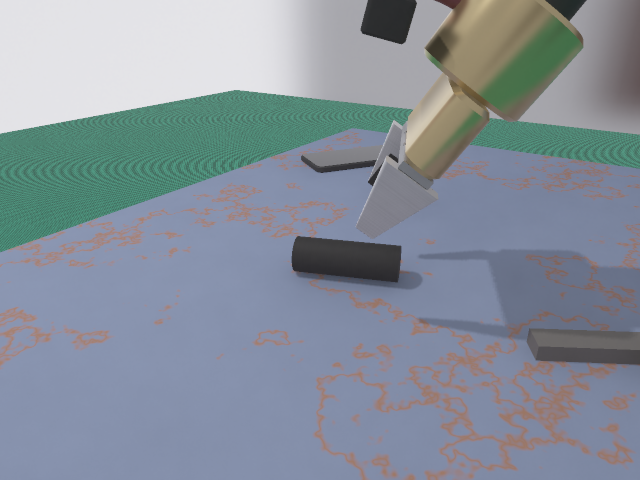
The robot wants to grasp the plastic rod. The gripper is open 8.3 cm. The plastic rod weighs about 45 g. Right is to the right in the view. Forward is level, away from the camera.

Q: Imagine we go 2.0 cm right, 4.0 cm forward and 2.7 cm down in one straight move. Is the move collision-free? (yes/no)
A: yes
